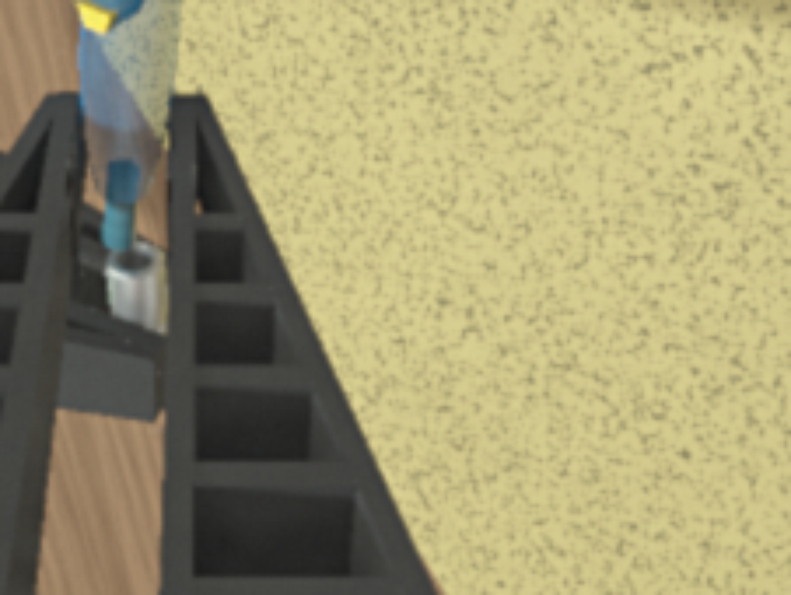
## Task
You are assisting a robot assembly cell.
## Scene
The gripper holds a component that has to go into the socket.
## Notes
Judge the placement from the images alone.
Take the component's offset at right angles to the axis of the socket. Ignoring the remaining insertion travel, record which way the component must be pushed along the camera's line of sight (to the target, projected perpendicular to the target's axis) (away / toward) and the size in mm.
Toward, 2.8 mm
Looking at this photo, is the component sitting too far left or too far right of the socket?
It's sitting too far left.
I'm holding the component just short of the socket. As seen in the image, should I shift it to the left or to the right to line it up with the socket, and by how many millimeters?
To the right, 1.8 mm
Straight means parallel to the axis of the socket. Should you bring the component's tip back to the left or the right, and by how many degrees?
The right, 7°
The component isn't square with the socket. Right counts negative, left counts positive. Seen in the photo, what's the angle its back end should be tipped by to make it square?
7°
